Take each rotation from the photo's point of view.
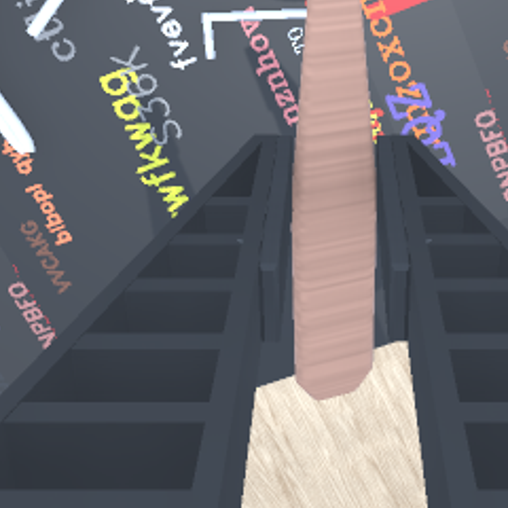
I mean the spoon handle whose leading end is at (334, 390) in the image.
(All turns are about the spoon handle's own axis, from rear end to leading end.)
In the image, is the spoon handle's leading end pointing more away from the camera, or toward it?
Away
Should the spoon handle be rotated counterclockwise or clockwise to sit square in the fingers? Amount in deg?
Clockwise, 18.8°
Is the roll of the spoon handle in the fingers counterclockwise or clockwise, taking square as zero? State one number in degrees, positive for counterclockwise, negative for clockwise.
18.8
